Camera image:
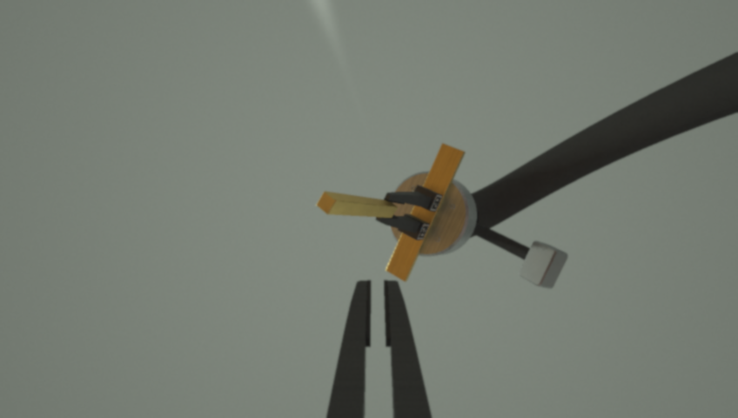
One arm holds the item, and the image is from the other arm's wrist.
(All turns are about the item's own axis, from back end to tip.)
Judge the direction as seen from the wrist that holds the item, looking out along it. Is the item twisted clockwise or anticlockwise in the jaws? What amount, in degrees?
Anticlockwise, 10°
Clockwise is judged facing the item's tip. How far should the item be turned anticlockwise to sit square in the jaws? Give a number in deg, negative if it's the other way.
10
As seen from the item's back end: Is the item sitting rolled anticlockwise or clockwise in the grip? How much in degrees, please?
Anticlockwise, 10°
